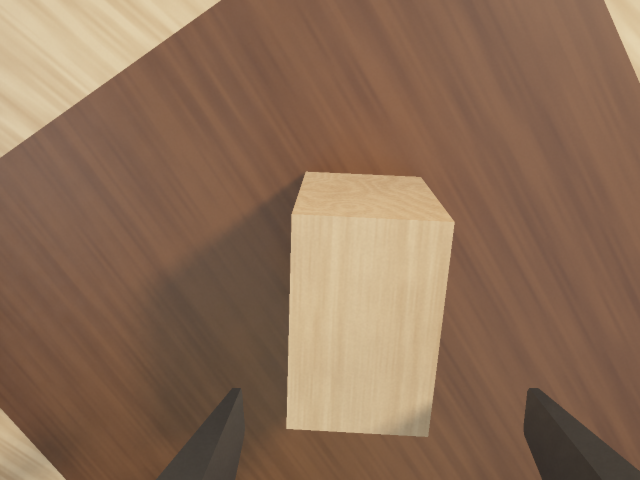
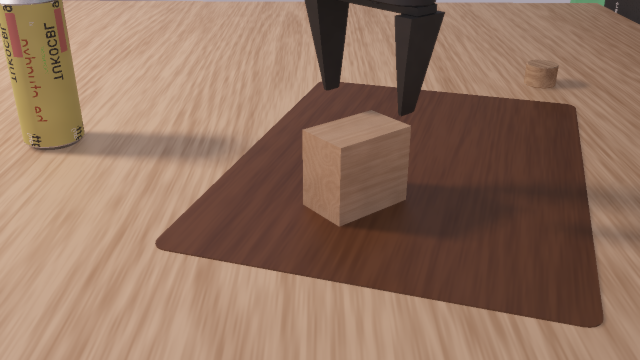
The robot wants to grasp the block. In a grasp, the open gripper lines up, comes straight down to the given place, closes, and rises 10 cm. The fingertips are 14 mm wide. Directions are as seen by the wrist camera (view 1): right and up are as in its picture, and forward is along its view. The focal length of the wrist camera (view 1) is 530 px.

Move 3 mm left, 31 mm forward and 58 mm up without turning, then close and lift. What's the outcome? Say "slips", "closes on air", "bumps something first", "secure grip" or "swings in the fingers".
secure grip

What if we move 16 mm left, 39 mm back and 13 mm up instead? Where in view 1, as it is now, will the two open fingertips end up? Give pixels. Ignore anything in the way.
[132, 403] and [521, 403]
